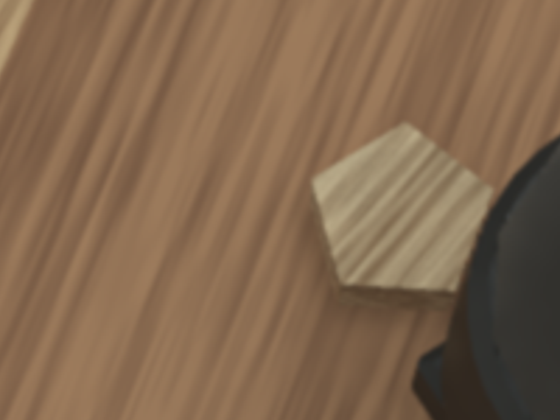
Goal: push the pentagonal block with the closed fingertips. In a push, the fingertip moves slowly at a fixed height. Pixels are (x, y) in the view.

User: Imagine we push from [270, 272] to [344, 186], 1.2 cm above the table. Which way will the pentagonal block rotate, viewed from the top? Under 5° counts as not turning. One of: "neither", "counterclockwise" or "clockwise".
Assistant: clockwise
